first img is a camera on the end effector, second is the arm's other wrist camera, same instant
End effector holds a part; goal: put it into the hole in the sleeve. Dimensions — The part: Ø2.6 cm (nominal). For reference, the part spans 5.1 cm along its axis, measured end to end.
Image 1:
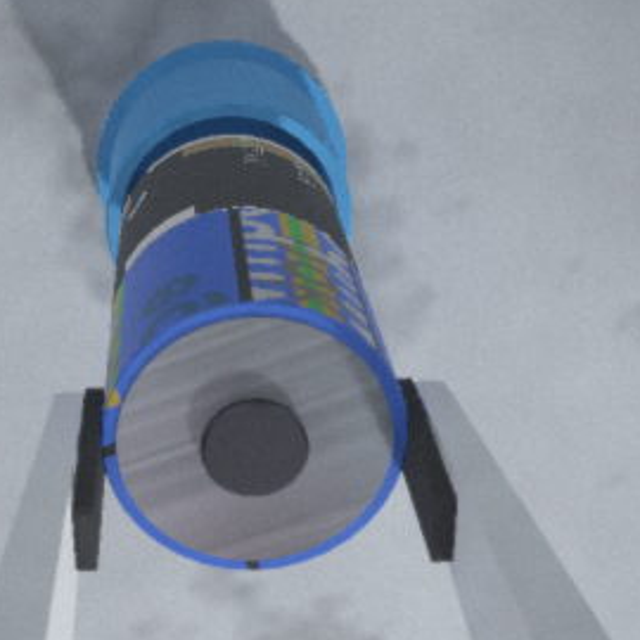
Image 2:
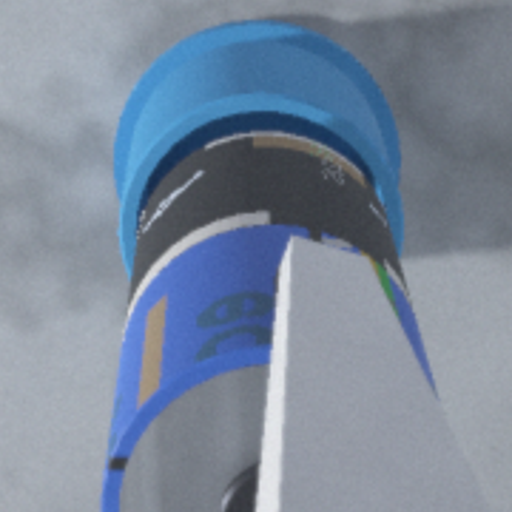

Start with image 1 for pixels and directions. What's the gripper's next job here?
It's lined up and straight, so push it straight in.
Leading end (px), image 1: (228, 242)
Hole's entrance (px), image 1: (228, 223)
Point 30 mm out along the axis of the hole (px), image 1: (240, 320)
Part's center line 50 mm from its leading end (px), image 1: (254, 444)
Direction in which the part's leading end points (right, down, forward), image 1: [0.03, -0.45, 0.89]
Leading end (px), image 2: (264, 252)
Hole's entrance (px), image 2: (261, 231)
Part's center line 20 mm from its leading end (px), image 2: (269, 336)
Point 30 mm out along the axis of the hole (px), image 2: (269, 354)
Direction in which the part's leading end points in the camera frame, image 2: [0.01, -0.25, 0.97]
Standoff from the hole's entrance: 6.7 mm
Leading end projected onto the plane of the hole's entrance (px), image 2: (262, 229)
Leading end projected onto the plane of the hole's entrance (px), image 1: (226, 223)
